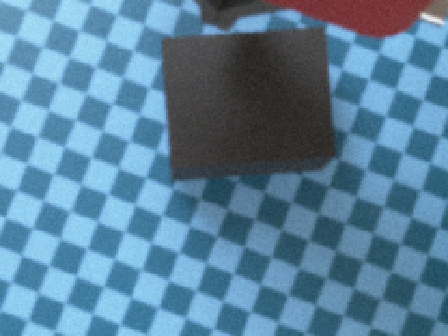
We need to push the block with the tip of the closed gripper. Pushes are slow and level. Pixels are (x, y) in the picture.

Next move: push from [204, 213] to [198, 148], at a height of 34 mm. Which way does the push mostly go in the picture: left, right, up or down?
up

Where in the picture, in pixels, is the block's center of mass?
[244, 107]

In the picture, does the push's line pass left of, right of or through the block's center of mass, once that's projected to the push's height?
Left of it

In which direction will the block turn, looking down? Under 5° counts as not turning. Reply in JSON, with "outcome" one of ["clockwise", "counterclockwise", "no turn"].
{"outcome": "clockwise"}
